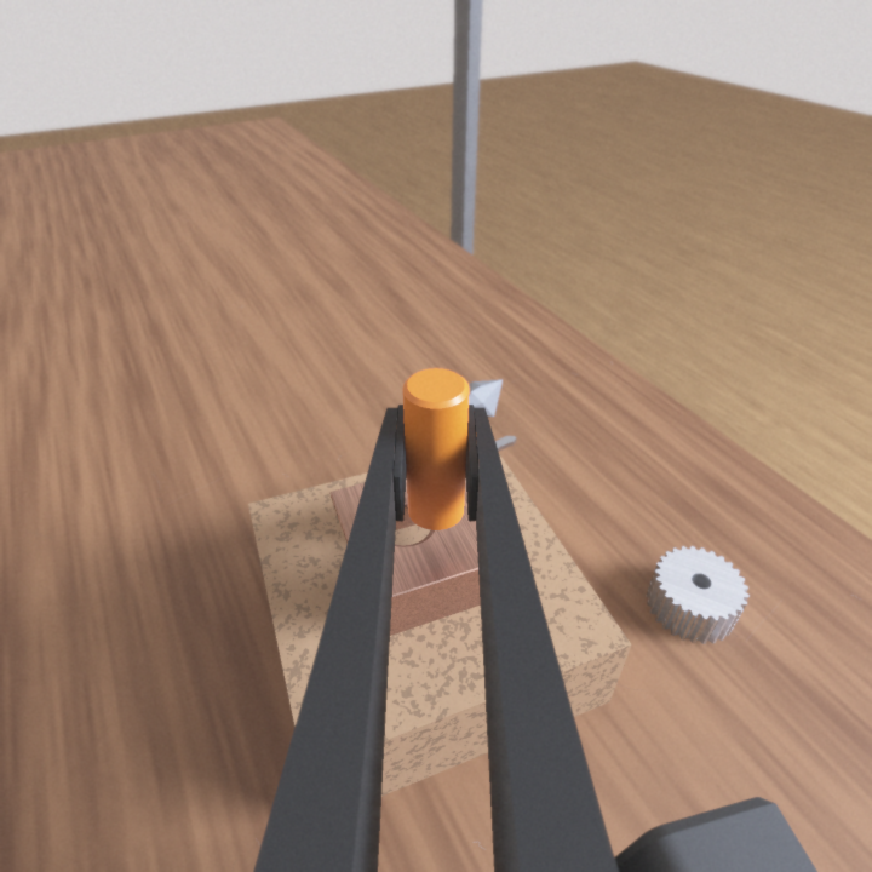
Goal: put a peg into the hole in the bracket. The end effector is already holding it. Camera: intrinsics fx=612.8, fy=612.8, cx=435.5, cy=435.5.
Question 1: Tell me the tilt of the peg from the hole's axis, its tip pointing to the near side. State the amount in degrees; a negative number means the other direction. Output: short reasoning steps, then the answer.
If it were straight, the peg would be seen about 42° from end-on
It's seen about 43° from end-on
Its top leans 43 - 42 = 1° to the far side, so its tip points to the near side
Answer: 1
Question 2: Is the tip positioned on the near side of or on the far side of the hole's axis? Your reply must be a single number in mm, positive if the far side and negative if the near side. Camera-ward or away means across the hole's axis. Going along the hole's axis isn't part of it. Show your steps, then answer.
Tip at (436, 511), hole at (404, 521)
Gap along the axis ≈ 11.4 mm
Pushed straight in, it lands at (436, 537)
Its miss has a component of 17.7 px to the near side
Scale that way ≈ 2.56 px/mm
Offset = 17.7 / 2.56 = 6.9 mm
Answer: -6.9
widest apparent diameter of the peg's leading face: 48 px
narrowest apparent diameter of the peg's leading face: 35 px
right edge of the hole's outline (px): (431, 520)
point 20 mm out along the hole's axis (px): (402, 473)
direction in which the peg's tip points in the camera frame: [0.00, 0.76, 0.65]
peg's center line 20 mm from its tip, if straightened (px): (436, 459)
